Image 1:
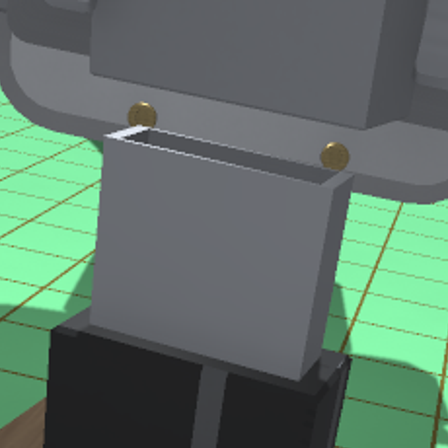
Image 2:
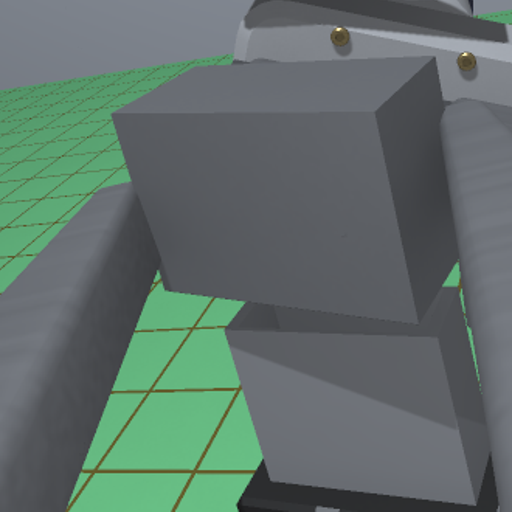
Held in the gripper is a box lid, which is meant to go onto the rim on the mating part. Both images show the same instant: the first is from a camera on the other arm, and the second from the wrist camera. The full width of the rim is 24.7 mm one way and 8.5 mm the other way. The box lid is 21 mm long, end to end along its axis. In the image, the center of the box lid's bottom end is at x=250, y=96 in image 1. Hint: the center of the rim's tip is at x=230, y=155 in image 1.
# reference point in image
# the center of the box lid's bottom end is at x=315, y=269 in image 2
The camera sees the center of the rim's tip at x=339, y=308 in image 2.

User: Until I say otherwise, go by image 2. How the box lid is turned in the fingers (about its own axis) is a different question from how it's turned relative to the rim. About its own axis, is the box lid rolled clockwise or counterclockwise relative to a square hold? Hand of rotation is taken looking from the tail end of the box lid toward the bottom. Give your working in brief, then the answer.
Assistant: Across its bottom, its midline runs from x=204, y=257 to x=446, y=282
Square in the fingers, that would run from x=179, y=290 to x=455, y=247
So it's rolled about 24° clockwise
=> Clockwise
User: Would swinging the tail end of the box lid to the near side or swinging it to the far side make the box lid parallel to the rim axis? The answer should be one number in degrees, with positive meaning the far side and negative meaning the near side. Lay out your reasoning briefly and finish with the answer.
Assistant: Bottom at x=315, y=269
20 mm back along its center line: x=272, y=93
If it were straight, that would be at x=267, y=93
The difference has a component of 1.2 px to the near side
At about 2.79 px/mm, that's 1.2 / 2.79 = 0.4 mm
Its tail end leans asin(0.4 / 20) = 1° that way, so its bottom points to the far side
=> 1
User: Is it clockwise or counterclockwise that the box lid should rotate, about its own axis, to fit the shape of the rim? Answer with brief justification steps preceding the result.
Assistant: Across its bottom, its midline runs from x=204, y=257 to x=446, y=282
Matched to the rim, that would run from x=196, y=265 to x=451, y=272
So it's rolled about 6° clockwise
=> Counterclockwise
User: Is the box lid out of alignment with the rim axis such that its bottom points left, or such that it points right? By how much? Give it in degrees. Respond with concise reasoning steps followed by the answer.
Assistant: Bottom at x=315, y=269
20 mm back along its center line: x=272, y=93
If it were straight, that would be at x=267, y=93
The difference has a component of 4.2 px right
At about 10.22 px/mm, that's 4.2 / 10.22 = 0.4 mm
Its tail end leans asin(0.4 / 20) = 1° that way, so its bottom points left
=> 1° left
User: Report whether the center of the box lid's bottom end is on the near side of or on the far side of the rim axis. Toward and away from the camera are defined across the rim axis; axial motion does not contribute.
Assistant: Near side
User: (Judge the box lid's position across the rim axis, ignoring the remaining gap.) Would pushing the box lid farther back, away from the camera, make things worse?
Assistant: No
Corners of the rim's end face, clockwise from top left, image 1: x=104, y=135, x=138, y=125, x=354, y=174, x=333, y=189
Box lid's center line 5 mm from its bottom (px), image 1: x=256, y=44
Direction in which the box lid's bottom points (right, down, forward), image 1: [-0.13, 0.89, 0.44]
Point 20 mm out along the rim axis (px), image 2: x=295, y=140
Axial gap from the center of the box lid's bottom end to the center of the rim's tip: 5.9 mm
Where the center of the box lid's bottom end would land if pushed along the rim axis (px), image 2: x=327, y=316
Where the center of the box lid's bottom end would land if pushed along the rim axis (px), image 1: x=242, y=154
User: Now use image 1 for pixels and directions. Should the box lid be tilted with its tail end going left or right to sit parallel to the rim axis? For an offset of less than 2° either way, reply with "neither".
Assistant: neither
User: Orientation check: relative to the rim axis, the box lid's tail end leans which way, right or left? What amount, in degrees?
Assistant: 1° left
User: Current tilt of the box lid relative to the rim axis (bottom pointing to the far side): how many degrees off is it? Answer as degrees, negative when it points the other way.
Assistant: -1
